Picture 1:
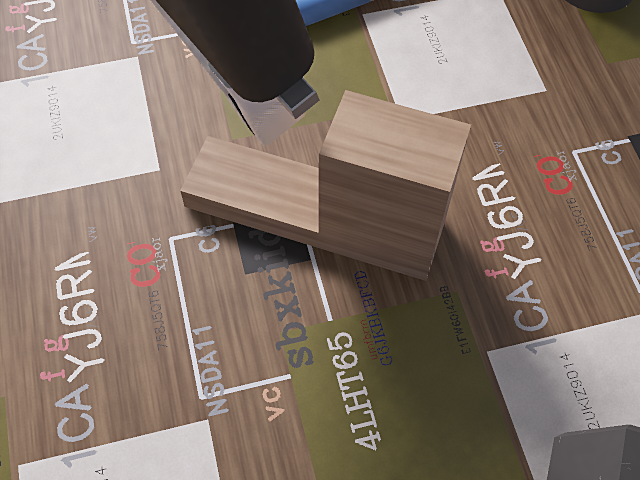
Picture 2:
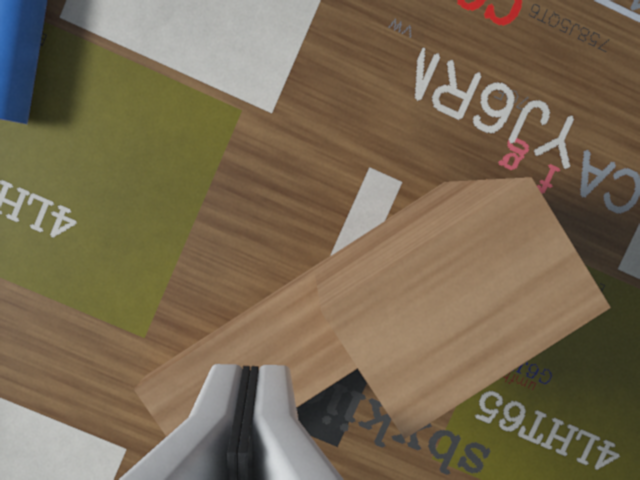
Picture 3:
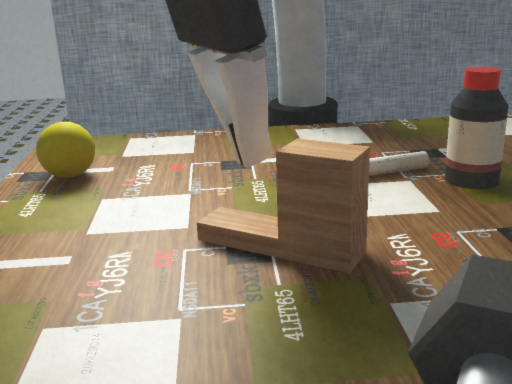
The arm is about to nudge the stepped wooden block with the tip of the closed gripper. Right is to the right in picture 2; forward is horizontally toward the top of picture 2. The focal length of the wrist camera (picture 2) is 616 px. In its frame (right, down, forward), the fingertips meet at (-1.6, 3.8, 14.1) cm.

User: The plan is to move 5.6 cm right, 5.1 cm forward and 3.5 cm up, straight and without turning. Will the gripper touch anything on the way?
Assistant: Yes
